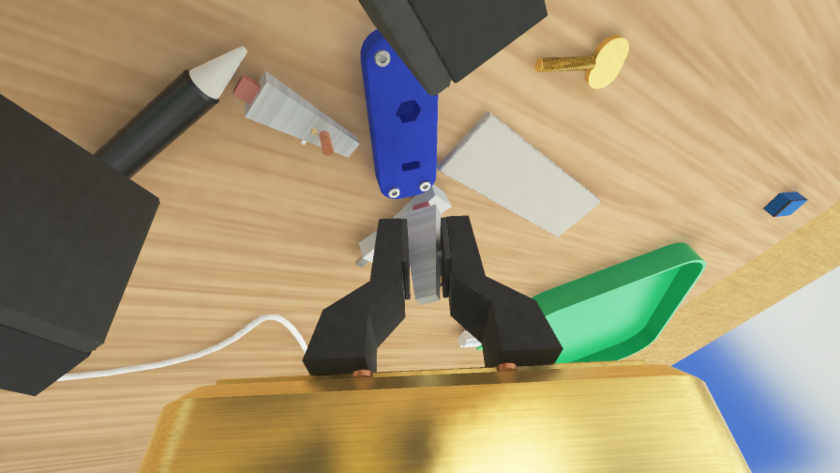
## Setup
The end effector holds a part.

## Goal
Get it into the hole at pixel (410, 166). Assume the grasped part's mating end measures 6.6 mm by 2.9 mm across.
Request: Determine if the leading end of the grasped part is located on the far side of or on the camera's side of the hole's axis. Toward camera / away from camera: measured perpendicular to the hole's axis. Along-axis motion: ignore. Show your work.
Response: Tip at [421, 205], hole at [410, 166]
Gap along the axis ≈ 13.5 mm
Pushed straight in, it lands at [411, 183]
Its miss has a component of 16.1 px away from the camera
Scale that way ≈ 1.87 px/mm
Offset = 16.1 / 1.87 = 8.6 mm
Final answer: Far side
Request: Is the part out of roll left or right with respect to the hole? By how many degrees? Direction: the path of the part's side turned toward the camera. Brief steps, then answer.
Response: Across its tip, its midline runs from [413, 207] to [429, 203]
Matched to the hole, that would run from [413, 205] to [430, 205]
So it's rolled about 20° left
Final answer: Left, 20°
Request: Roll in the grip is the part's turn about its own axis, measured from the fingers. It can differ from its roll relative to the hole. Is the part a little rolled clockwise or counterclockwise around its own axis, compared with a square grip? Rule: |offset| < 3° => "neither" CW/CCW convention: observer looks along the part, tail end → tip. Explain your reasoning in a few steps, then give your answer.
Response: Across its tip, its midline runs from [413, 207] to [429, 203]
Square in the fingers, that would run from [413, 205] to [430, 205]
So it's rolled about 20° counterclockwise
Final answer: Counterclockwise
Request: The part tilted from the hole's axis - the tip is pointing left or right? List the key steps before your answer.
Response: Tip at [421, 205]
30 mm back along its center line: [425, 267]
If it were straight, that would be at [447, 264]
The difference has a component of 21.2 px left
At about 2.94 px/mm, that's 21.2 / 2.94 = 7.2 mm
Its tail end leans asin(7.2 / 30) = 14° that way, so its tip points right
Final answer: Right
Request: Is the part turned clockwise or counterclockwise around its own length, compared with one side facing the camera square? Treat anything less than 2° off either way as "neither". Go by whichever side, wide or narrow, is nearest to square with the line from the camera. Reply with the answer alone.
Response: Counterclockwise
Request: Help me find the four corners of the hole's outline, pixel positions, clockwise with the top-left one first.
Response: [401, 164], [419, 160], [419, 168], [401, 171]
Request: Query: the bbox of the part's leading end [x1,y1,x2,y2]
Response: [412, 200, 430, 210]
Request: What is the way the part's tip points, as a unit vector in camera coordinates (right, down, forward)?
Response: [-0.04, -0.75, 0.66]
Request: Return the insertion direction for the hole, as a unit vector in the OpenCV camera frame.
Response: [-0.29, -0.72, 0.63]
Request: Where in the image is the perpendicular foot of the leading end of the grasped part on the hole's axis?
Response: [420, 188]
